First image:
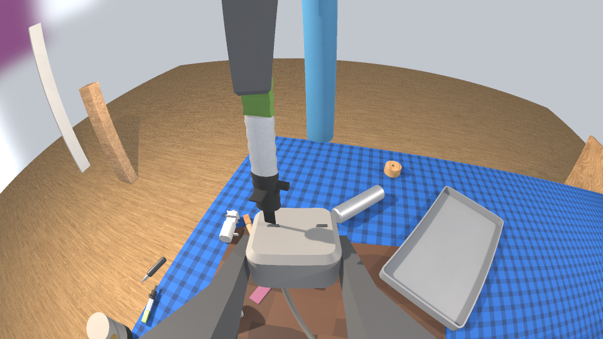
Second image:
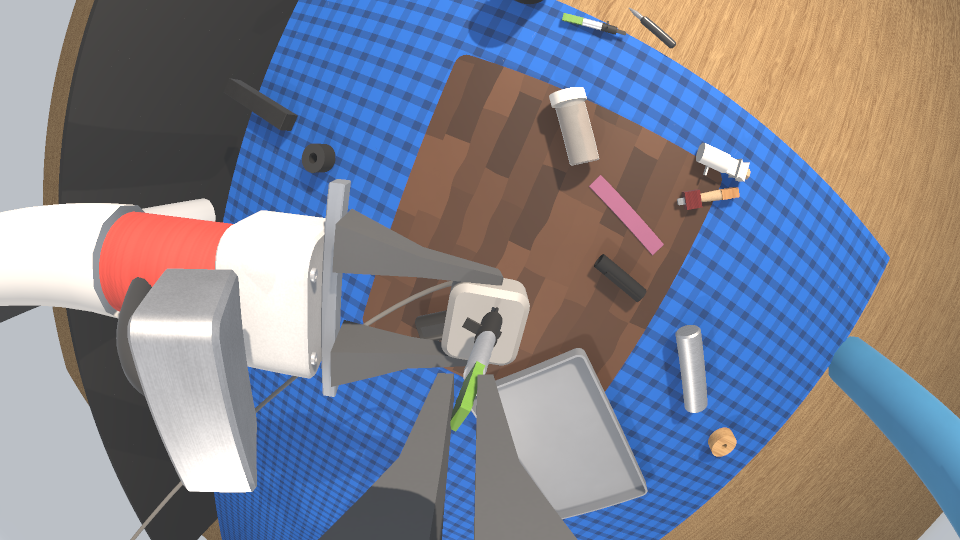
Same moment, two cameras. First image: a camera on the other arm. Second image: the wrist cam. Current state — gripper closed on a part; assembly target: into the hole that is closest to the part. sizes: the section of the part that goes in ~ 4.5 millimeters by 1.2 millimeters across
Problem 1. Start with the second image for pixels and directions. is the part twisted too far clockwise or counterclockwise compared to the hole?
clockwise
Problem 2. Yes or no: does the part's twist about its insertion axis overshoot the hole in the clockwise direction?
Yes
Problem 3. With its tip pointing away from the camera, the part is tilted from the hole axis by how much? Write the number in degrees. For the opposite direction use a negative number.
2
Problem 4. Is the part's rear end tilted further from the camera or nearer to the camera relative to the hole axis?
Nearer
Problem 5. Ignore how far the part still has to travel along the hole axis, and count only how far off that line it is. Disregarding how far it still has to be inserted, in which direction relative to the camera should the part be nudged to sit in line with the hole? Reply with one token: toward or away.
away
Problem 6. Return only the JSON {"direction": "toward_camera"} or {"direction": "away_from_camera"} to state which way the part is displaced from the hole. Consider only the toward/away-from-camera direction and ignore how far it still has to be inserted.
{"direction": "toward_camera"}
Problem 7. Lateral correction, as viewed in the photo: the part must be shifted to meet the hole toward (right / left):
Left
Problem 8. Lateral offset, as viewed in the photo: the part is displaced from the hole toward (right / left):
Right
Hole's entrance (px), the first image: (273, 225)
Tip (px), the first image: (270, 222)
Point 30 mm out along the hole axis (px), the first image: (267, 150)
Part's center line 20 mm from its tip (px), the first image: (265, 180)
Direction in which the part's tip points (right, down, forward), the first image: [0.00, 0.81, 0.59]
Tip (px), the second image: (495, 311)
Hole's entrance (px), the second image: (493, 312)
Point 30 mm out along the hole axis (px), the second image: (495, 355)
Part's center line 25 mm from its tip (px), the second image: (484, 343)
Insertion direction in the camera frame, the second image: [0.01, -0.32, 0.95]
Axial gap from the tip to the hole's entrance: 1 mm
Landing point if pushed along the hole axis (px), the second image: (495, 310)
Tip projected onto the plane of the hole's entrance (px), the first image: (270, 224)
